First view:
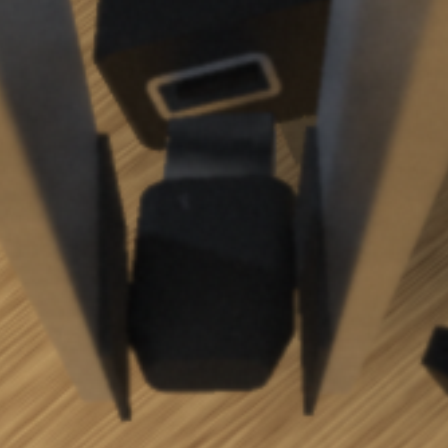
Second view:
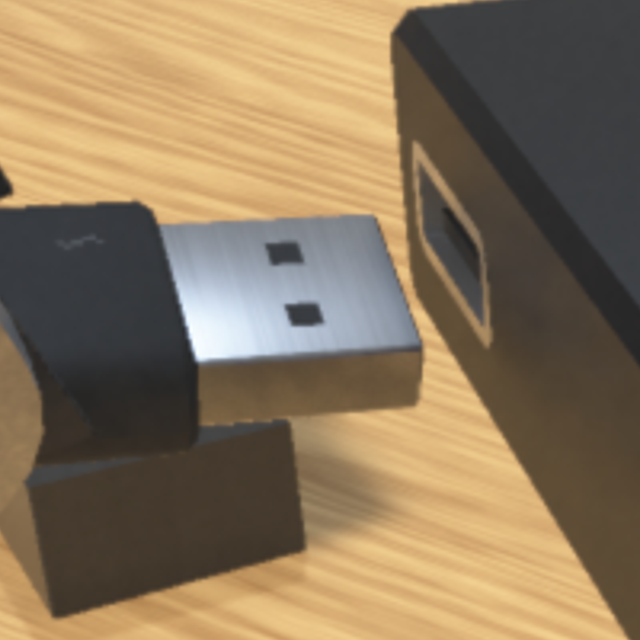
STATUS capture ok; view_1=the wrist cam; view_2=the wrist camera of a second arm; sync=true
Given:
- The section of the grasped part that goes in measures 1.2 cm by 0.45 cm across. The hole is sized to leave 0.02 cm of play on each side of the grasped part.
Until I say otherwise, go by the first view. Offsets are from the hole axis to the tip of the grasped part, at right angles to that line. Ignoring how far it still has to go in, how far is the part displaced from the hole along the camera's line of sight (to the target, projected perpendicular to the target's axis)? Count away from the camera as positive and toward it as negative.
+3 mm
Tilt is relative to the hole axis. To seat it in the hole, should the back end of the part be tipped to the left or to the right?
right
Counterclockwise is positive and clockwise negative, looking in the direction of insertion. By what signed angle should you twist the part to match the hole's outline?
+13°
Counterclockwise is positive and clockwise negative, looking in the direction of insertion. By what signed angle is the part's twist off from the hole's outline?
-13°
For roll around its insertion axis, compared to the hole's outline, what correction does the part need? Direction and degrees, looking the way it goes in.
Counterclockwise 13°
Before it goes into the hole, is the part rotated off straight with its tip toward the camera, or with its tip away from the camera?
It's rotated with its tip away from the camera.
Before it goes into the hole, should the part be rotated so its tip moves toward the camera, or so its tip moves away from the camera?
It should be rotated so its tip moves toward the camera.
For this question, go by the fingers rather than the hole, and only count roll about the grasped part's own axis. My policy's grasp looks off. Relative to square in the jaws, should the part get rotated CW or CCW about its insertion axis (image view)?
CW
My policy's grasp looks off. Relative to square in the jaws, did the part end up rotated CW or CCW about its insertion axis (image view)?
CCW
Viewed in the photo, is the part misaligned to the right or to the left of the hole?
Right
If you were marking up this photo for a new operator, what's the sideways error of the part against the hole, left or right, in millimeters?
Right, 1 mm
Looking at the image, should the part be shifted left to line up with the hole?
Yes
